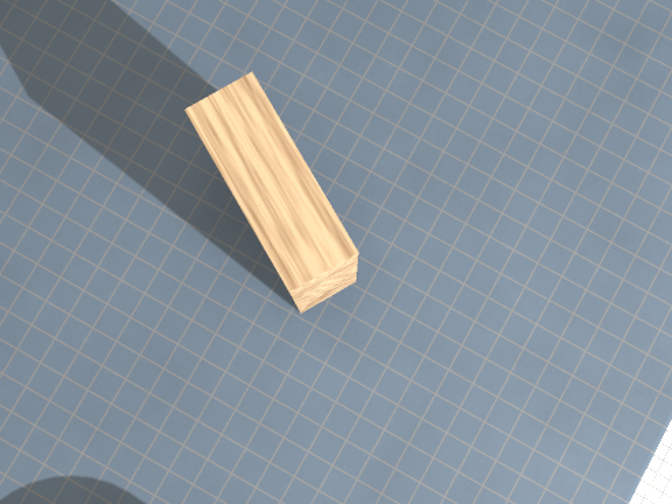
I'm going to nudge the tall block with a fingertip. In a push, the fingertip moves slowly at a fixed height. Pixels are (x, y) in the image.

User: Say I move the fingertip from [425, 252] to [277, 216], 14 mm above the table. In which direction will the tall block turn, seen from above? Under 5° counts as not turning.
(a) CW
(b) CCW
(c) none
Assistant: a
